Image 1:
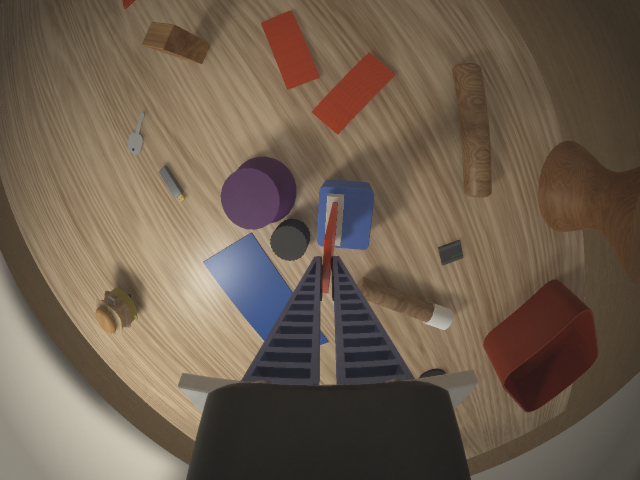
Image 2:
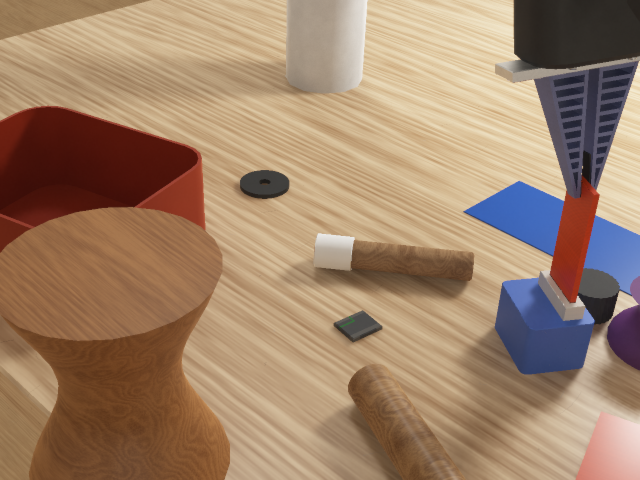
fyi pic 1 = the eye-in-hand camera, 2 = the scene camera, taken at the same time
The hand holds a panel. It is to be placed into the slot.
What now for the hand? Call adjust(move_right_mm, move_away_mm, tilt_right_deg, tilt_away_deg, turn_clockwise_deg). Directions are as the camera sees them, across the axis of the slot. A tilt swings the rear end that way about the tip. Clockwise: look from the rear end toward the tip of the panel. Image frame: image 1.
adjust(0.0, 0.2, 0, 0, 0)

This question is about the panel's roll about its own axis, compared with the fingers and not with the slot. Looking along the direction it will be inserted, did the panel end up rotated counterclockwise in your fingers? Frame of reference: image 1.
No

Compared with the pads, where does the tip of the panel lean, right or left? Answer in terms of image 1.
Right
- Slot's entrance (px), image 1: (334, 221)
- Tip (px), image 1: (334, 221)
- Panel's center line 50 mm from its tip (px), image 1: (329, 247)
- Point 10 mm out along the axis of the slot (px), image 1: (333, 225)
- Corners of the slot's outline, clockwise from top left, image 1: (332, 201), (338, 202), (335, 240), (330, 240)
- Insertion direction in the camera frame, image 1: [0.11, -0.37, 0.92]
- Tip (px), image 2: (562, 287)
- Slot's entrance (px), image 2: (562, 288)
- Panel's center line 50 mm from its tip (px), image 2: (576, 219)
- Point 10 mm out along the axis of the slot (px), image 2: (565, 274)
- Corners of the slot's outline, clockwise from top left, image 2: (549, 273), (555, 273), (576, 302), (569, 303)
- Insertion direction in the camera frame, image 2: [-0.03, 0.84, 0.55]
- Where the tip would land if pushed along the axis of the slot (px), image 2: (562, 288)
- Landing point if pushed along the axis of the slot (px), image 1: (334, 221)
